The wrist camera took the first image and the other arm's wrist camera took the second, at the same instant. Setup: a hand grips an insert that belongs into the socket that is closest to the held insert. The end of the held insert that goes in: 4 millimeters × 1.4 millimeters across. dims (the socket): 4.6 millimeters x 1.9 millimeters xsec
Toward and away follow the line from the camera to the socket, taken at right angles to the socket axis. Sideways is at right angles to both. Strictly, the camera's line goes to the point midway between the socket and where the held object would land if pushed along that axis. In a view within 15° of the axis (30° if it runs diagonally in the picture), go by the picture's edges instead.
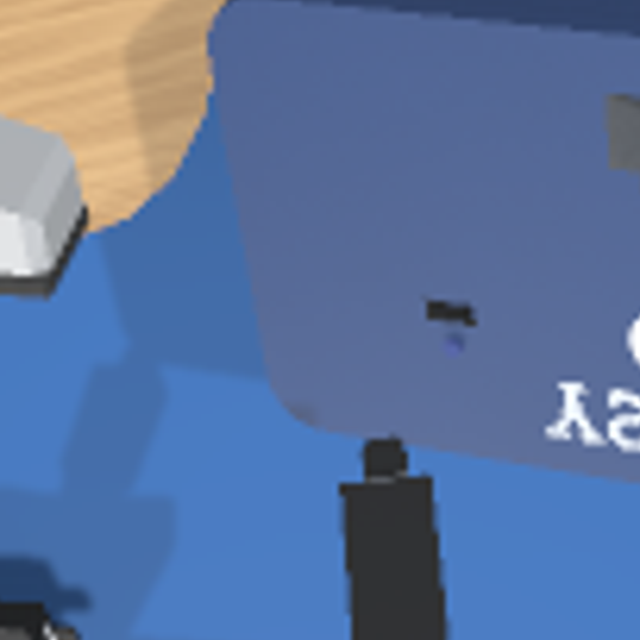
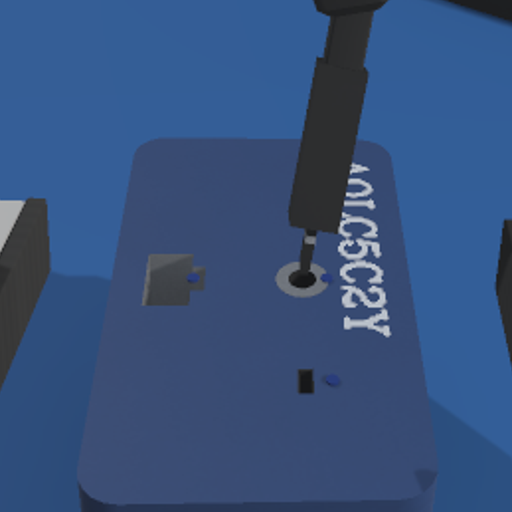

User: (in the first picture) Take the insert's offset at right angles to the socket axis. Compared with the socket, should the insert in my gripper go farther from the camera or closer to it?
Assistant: It should go farther from the camera.
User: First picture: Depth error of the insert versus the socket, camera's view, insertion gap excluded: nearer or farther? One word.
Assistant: nearer
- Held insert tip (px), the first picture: (383, 441)
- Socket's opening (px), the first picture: (450, 312)
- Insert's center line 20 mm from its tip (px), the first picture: (399, 620)
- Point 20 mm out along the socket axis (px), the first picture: (379, 446)
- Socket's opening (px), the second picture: (305, 381)
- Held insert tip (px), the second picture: (303, 271)
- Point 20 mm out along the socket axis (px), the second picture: (310, 277)
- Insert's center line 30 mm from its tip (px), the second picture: (343, 60)
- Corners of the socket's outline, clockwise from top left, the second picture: (298, 369), (311, 369), (312, 392), (299, 393)
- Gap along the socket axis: 20.5 mm
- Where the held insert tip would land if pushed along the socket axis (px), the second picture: (298, 377)
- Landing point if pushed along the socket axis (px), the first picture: (455, 304)
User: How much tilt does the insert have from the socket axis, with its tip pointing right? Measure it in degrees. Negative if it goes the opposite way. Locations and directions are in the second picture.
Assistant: -8
